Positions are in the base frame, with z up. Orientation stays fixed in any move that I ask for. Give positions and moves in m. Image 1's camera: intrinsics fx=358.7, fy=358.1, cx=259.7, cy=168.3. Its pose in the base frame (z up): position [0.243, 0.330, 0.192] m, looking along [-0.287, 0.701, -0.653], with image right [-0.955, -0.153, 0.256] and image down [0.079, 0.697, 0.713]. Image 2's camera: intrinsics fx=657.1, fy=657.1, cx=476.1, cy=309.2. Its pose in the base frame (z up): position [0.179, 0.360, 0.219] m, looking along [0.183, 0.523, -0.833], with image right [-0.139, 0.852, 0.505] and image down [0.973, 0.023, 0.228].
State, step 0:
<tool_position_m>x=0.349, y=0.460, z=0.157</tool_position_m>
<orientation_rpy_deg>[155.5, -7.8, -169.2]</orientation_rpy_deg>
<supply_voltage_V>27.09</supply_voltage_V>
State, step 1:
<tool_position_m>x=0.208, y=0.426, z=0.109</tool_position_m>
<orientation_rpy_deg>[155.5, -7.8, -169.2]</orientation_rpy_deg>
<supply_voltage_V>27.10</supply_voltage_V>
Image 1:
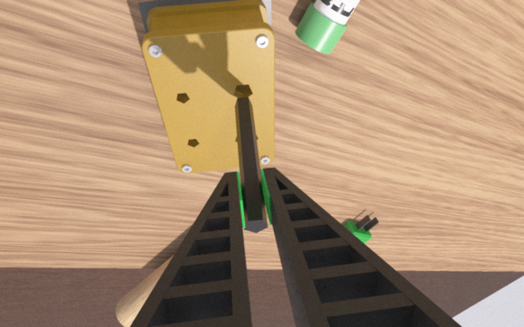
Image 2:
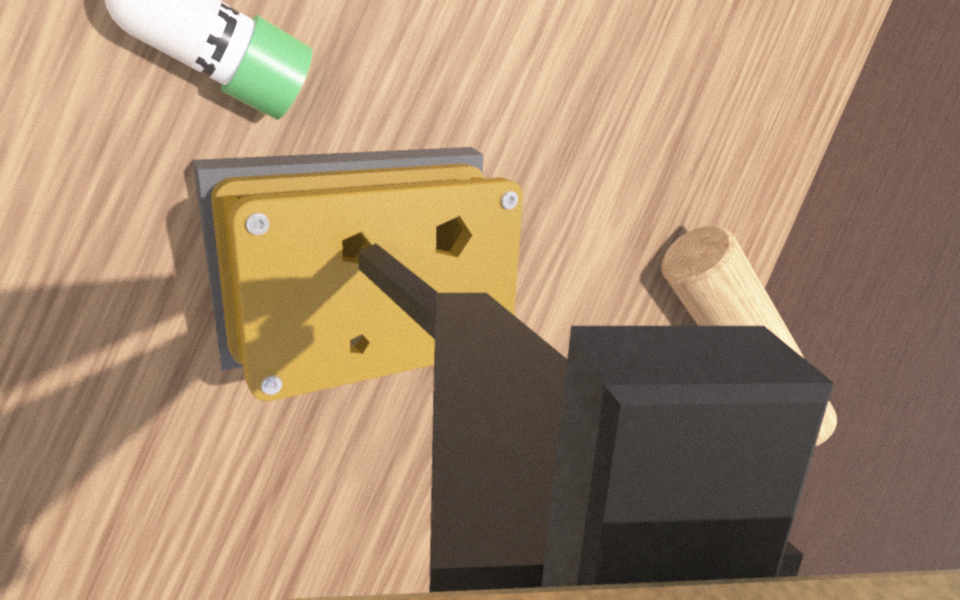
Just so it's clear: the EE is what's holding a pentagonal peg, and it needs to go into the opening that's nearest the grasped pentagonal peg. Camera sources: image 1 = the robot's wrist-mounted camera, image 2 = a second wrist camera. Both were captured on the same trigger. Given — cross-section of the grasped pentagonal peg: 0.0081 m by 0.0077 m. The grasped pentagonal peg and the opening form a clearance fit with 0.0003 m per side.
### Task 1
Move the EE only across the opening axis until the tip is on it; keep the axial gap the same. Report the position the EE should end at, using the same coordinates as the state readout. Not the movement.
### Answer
x=0.208, y=0.425, z=0.109
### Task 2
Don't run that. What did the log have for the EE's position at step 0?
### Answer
x=0.349, y=0.460, z=0.157
